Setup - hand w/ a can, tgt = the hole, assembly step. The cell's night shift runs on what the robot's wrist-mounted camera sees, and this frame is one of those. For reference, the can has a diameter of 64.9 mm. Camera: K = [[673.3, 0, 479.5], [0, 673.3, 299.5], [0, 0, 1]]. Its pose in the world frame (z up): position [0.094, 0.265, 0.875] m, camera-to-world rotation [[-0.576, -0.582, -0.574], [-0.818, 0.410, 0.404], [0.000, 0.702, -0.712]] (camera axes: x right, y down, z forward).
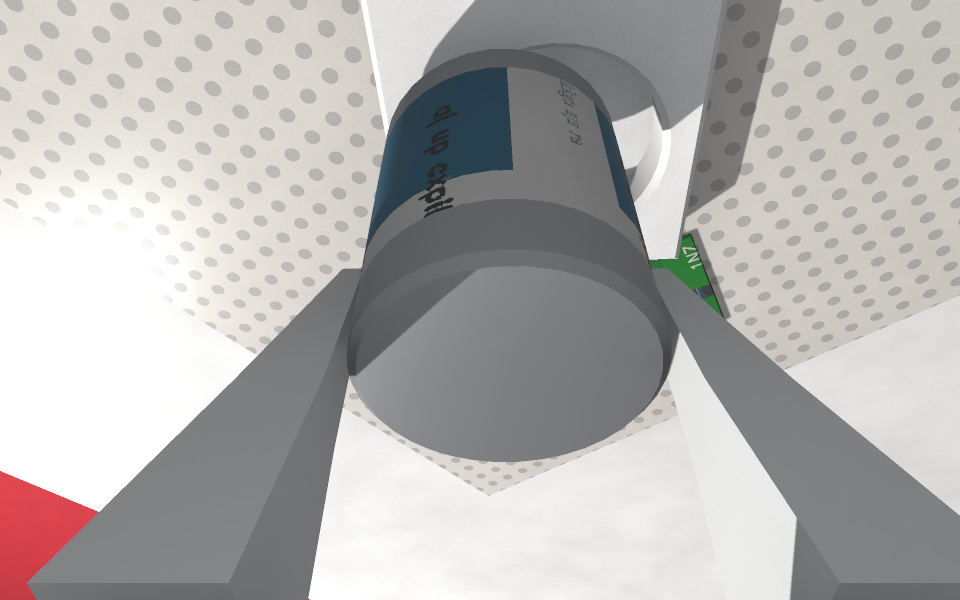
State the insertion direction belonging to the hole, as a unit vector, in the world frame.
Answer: [0.00, 0.00, -1.00]
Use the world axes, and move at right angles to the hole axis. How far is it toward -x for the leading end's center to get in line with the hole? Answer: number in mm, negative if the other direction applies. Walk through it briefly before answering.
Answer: Move to the right ≈ 14.6 mm, along [-0.47, -0.88, 0.00]
Move away from the viewer ≈ 6.7 mm, along [-0.88, 0.47, 0.00]
x: 14.6 × -0.47 + 6.7 × -0.88 = -12.8 mm
Answer: 12.8
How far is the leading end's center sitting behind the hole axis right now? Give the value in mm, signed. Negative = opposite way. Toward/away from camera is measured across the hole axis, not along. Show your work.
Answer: Leading end at (500, 155), hole at (550, 158)
Gap along the axis ≈ 6.2 mm
Pushed straight in, it lands at (499, 144)
Its miss has a component of 19.6 px toward the viewer
Scale that way ≈ 2.92 px/mm
Offset = 19.6 / 2.92 = 6.7 mm
Answer: -6.7
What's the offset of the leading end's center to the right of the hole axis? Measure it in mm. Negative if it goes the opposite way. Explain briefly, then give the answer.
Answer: Leading end at (500, 155), hole at (550, 158)
Gap along the axis ≈ 6.2 mm
Pushed straight in, it lands at (499, 144)
Its miss has a component of 49.7 px to the left
Scale that way ≈ 3.4 px/mm
Offset = 49.7 / 3.4 = 14.6 mm
Answer: -14.6
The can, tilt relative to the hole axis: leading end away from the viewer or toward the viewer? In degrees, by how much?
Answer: 0°
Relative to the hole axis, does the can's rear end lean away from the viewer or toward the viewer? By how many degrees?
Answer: 0°
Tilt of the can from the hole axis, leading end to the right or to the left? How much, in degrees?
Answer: 0°
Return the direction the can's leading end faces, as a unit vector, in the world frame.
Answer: [0.00, 0.00, -1.00]
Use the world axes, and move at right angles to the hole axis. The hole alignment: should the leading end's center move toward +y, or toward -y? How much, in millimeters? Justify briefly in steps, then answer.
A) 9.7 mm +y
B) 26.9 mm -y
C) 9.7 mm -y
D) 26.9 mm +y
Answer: Move to the right ≈ 14.6 mm, along [-0.47, -0.88, 0.00]
Move away from the viewer ≈ 6.7 mm, along [-0.88, 0.47, 0.00]
y: 14.6 × -0.88 + 6.7 × 0.47 = -9.7 mm
Answer: C
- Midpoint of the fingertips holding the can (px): (504, 277)
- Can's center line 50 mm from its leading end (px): (504, 273)
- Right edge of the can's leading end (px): (607, 144)
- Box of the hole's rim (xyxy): [439, 51, 663, 243]
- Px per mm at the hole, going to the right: 3.4
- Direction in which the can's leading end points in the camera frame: [0.00, -0.70, 0.71]
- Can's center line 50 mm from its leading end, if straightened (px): (504, 273)
